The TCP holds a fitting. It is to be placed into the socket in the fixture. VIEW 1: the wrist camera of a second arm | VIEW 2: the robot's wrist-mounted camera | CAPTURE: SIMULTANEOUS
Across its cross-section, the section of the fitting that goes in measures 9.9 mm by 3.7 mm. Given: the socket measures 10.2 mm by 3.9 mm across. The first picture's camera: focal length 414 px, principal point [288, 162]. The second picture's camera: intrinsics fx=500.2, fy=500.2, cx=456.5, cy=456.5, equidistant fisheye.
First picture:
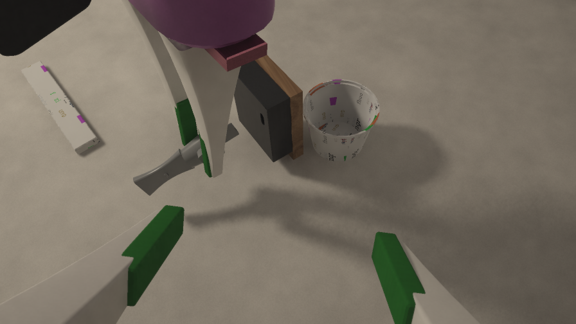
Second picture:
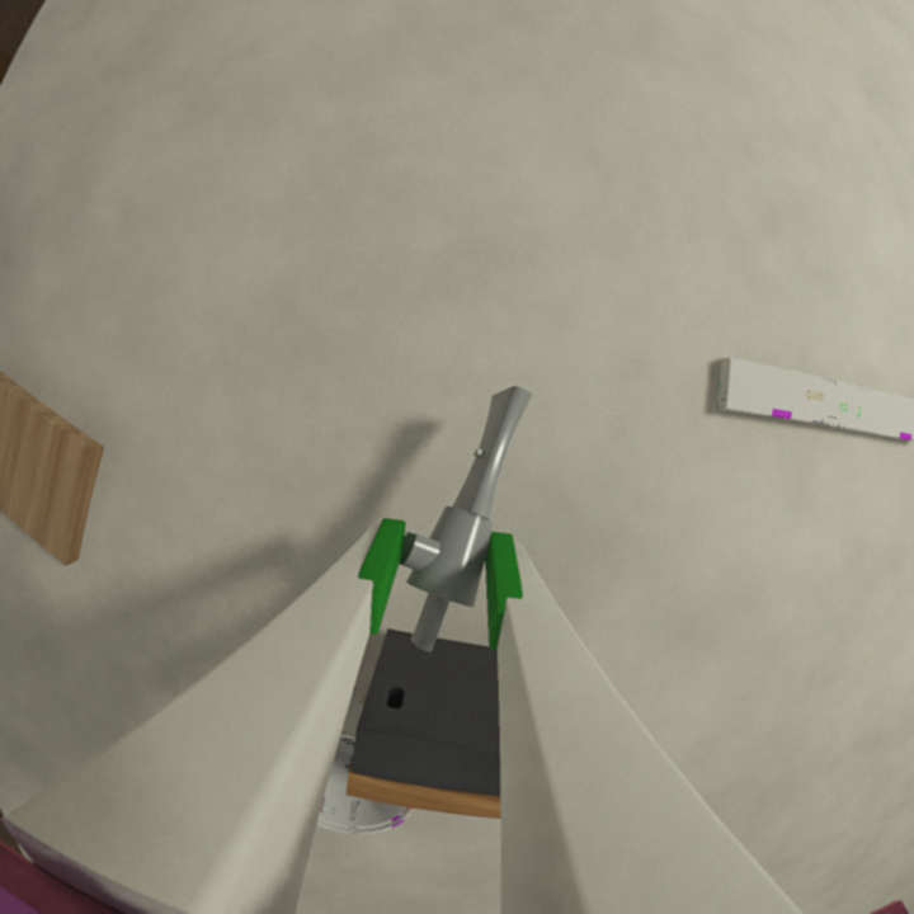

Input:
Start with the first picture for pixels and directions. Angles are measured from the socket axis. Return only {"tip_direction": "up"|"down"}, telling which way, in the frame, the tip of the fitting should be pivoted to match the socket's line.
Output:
{"tip_direction": "down"}

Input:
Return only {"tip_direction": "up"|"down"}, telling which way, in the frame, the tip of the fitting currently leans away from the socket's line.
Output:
{"tip_direction": "up"}

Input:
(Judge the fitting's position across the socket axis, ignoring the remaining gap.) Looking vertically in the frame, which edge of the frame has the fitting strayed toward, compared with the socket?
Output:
The top edge

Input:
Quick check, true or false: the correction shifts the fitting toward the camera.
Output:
True

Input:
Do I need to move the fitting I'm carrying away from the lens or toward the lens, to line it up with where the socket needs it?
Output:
I need to move it toward the lens.

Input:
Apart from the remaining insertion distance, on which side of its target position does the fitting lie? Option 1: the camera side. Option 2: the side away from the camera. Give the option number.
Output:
2

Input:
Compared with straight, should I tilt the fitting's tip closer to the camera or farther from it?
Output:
Farther from the camera.

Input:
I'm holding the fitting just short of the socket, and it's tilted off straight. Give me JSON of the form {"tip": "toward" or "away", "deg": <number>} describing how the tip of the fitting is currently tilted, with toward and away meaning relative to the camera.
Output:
{"tip": "toward", "deg": 20.9}
